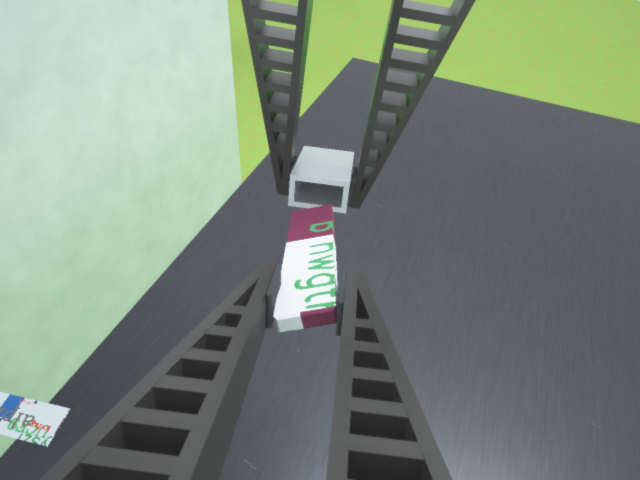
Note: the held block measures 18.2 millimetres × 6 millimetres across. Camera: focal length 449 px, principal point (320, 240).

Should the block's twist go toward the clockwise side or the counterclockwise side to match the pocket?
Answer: clockwise
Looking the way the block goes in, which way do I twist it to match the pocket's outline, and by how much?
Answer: Clockwise, 17°
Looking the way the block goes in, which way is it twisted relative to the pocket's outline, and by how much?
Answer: Counterclockwise, 17°
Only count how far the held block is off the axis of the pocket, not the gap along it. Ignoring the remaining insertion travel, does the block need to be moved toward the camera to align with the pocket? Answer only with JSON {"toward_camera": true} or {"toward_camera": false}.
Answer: {"toward_camera": true}
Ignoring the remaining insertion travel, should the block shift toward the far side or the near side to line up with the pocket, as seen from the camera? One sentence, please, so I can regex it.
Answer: It should shift toward the near side.
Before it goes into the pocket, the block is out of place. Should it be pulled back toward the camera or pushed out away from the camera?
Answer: Pulled back
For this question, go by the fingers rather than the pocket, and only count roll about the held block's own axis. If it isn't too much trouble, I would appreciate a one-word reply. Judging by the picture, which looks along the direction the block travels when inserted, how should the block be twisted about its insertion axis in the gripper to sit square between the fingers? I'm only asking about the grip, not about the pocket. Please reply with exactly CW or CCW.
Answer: CW
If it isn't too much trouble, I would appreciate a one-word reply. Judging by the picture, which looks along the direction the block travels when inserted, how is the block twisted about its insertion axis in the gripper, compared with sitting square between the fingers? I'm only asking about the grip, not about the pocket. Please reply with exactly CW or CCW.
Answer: CCW
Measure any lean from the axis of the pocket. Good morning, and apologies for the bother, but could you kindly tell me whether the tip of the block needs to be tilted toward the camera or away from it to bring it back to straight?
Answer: Toward
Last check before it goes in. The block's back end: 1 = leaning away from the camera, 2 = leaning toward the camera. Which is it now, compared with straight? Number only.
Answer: 2
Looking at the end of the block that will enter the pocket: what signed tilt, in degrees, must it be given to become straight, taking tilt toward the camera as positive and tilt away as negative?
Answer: 4°
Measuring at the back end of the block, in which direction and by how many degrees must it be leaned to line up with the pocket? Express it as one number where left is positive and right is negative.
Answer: +5°
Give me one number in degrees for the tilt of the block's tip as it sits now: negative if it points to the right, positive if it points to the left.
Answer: +5°
